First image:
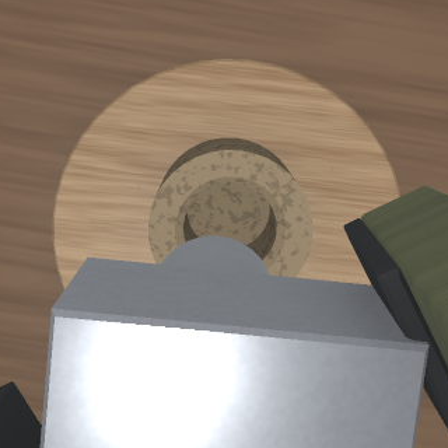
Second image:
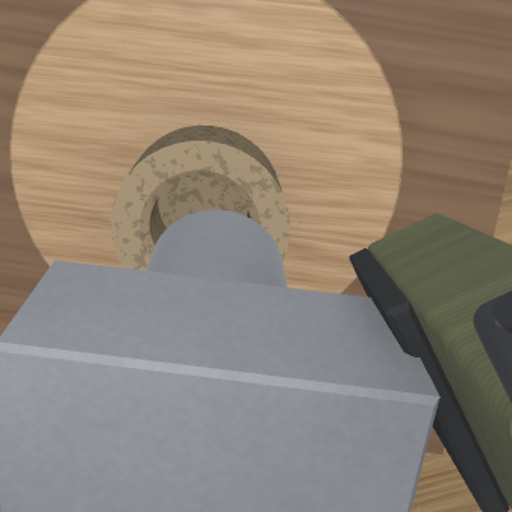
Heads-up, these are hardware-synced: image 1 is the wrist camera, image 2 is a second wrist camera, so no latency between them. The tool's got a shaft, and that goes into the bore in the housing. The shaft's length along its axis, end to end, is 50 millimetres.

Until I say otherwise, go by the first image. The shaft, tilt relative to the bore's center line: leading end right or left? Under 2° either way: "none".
none
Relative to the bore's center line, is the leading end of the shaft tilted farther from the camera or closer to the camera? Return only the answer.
Farther
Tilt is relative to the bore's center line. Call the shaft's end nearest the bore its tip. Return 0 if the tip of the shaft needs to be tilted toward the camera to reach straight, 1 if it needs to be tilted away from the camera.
0
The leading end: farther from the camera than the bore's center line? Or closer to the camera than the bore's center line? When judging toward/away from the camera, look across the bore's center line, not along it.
Farther
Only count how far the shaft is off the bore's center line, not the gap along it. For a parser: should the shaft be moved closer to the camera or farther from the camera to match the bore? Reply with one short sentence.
It should be moved closer to the camera.
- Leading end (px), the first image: (212, 295)
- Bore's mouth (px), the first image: (230, 231)
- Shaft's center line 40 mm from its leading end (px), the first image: (218, 436)
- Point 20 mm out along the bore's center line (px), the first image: (233, 261)
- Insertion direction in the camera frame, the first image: [0.01, -0.13, 0.99]
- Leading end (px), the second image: (216, 272)
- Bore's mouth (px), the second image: (199, 229)
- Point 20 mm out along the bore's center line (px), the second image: (194, 265)
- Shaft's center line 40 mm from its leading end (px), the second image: (201, 454)
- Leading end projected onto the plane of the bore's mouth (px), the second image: (218, 217)
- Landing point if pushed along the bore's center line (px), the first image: (213, 242)
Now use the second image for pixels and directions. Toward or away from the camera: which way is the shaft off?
Toward the camera
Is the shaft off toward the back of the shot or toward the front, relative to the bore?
Toward the front
